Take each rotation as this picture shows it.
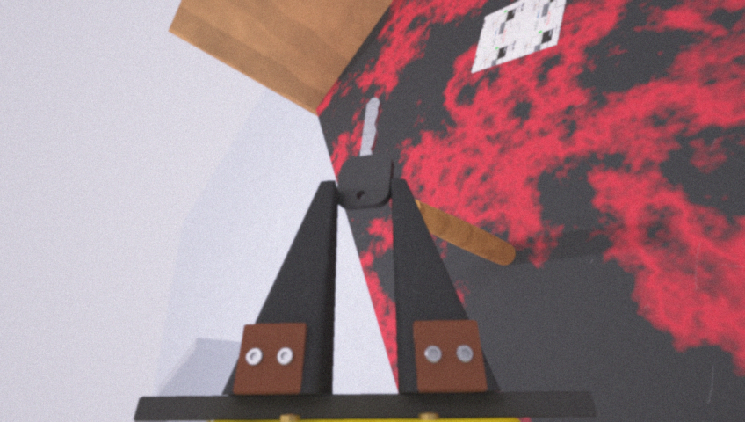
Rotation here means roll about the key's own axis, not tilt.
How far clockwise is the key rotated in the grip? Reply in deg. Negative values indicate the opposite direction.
-22

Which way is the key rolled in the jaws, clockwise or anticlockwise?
anticlockwise
